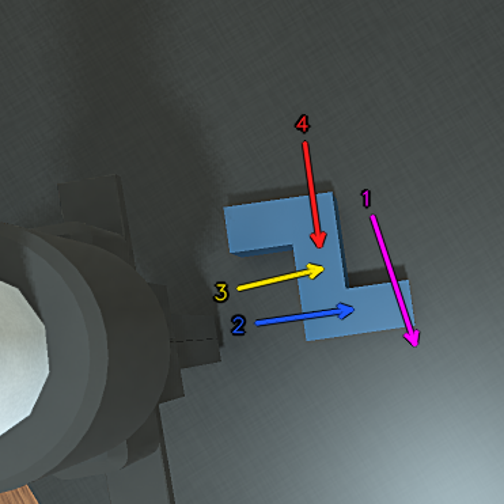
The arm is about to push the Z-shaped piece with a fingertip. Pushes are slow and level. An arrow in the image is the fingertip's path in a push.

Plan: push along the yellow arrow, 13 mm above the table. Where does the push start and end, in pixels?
From (238, 288) to (320, 268)

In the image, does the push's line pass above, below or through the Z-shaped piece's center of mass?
Through it

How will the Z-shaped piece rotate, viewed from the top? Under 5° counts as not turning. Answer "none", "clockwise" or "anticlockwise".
none
